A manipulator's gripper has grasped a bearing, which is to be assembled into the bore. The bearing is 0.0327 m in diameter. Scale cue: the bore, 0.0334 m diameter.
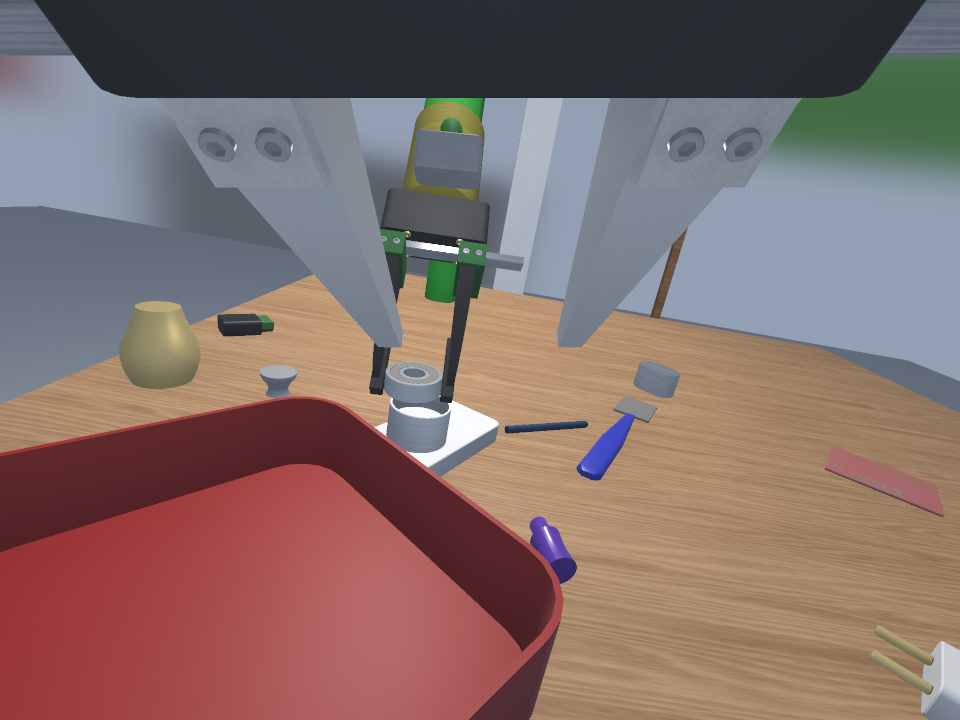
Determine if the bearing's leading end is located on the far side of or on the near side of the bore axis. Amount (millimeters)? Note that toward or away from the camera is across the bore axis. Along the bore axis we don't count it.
0.3 mm to the near side
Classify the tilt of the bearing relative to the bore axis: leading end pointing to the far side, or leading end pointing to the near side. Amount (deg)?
2° to the far side
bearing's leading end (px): (412, 389)
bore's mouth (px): (421, 403)
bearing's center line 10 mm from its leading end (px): (414, 374)
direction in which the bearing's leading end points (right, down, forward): [-0.15, 0.92, 0.38]
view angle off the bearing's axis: 63°
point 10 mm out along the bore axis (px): (423, 388)
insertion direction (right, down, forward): [-0.17, 0.93, 0.33]
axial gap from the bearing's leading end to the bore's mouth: 8.3 mm
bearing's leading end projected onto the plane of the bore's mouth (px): (411, 402)
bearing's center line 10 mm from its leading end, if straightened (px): (414, 373)
